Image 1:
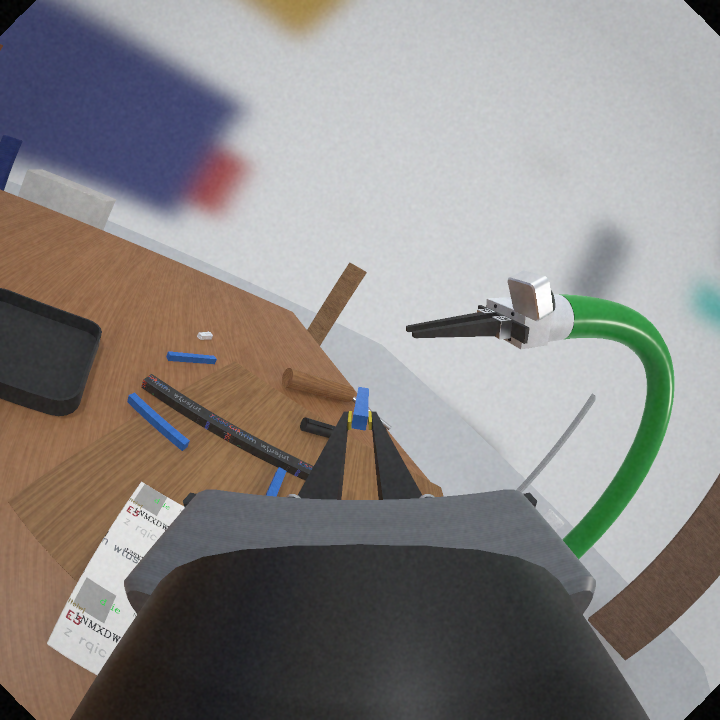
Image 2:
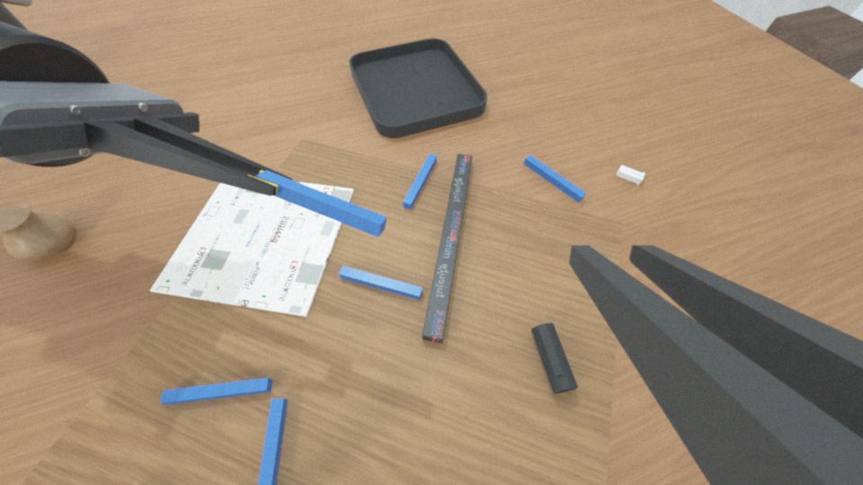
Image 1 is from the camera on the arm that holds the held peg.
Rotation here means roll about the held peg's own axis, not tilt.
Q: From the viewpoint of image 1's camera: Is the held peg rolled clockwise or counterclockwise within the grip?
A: Clockwise
